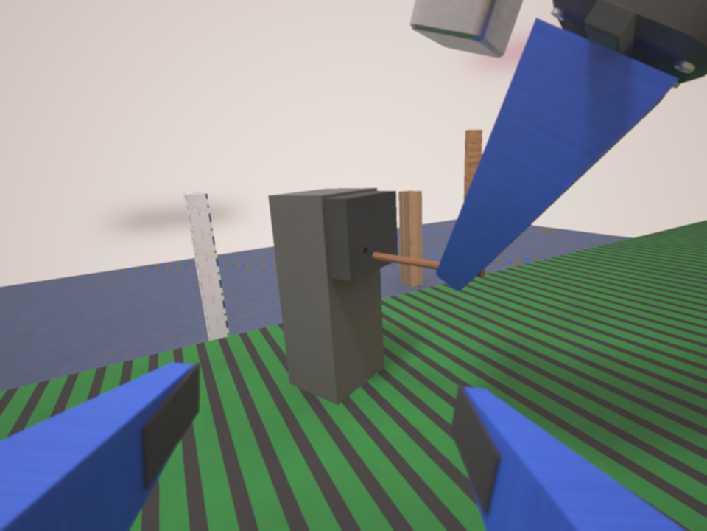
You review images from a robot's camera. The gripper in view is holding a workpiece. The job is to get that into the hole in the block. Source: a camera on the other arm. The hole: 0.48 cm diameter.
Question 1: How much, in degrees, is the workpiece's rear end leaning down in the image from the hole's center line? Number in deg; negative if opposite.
1
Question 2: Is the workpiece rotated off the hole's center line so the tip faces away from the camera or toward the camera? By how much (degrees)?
8 degrees away
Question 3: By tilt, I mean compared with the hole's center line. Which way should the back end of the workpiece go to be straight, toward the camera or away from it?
Away from the camera, by 8°.
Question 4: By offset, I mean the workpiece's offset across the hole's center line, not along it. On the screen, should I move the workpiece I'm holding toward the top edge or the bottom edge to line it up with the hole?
top
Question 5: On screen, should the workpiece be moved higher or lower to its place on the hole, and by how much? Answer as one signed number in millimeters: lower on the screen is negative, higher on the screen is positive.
+2.1 mm
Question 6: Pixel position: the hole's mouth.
(365, 251)
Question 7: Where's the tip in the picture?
(374, 255)
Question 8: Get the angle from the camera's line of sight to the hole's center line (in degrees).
54
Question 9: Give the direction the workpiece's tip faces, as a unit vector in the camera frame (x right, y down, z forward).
[-0.70, -0.13, 0.71]
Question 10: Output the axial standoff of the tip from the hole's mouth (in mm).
8.0
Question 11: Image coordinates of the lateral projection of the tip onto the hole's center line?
(376, 252)
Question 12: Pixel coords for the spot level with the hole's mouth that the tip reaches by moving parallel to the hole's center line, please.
(363, 254)
